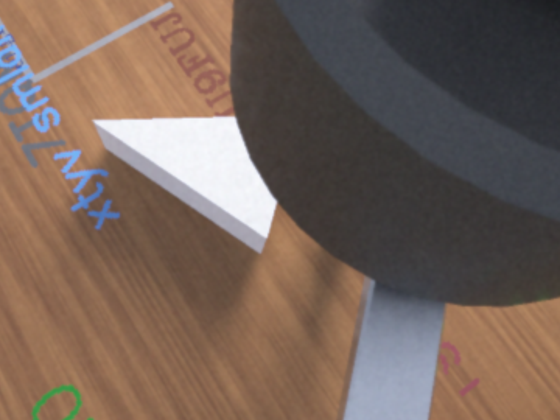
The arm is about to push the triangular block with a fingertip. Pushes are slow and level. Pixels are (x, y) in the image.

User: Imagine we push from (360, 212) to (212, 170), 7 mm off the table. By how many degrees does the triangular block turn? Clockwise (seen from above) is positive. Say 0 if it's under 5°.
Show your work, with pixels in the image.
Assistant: In the image, it goes mostly left.
The center of mass is at (218, 168).
The push's line passes through the center of mass.
Pushing left, through the center of mass, slides it with almost no turn.
Answer: 0
